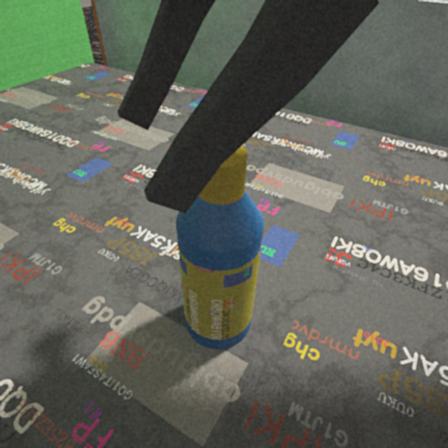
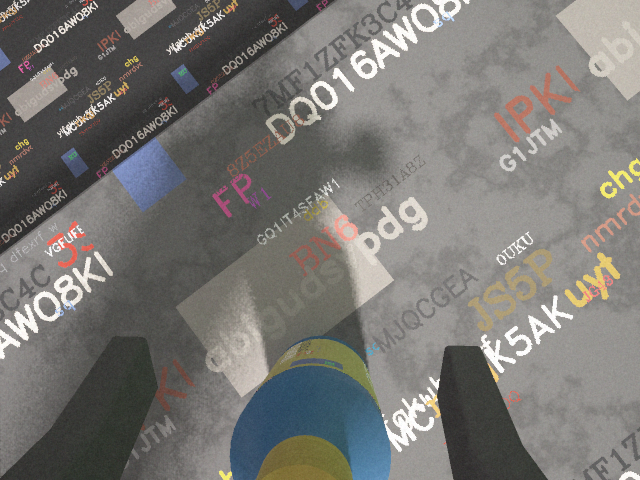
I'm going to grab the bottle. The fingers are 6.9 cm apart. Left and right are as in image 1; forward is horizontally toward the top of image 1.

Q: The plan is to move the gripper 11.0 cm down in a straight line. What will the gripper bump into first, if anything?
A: The bottle
